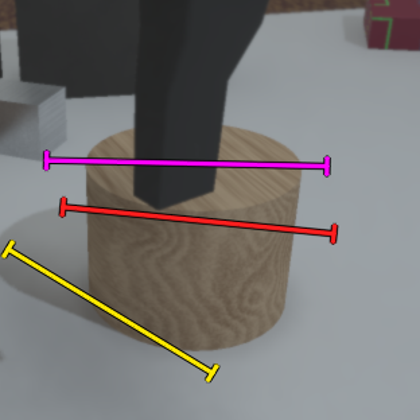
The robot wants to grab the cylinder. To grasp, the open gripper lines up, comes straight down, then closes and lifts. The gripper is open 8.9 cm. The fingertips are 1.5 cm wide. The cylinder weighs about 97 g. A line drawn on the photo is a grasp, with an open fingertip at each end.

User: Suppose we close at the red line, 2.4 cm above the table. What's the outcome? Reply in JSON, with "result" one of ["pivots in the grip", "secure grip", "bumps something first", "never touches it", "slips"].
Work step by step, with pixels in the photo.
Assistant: Open fingertips: (63, 207) and (333, 233)
Way in: clear.
The fingers overlap it by 2.4 cm from their tips.
Width at the pads: 6.5 cm
Once gripped, the pads press on it head-on.
Weight: about 97 g
Center of mass: (188, 228), 0.6 cm horizontally from the middle of where it's gripped
The pads can hold that.
Answer: {"result": "secure grip"}
